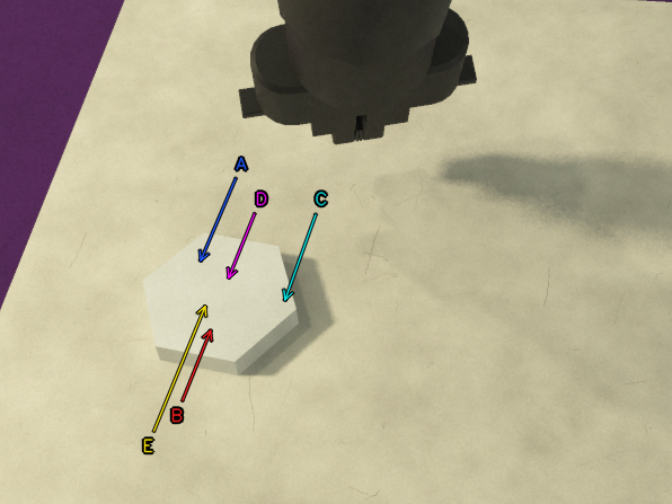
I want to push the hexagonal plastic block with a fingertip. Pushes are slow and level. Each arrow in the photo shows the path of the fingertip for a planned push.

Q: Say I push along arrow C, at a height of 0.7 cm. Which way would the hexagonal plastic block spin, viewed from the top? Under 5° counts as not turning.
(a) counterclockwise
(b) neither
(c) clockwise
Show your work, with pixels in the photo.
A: The push goes from [315, 214] to [285, 299].
In the photo, it goes mostly down.
The center of mass is at [220, 301].
The push's line passes right of the center of mass.
Pushing down, right of the center of mass, turns it clockwise.
Answer: c
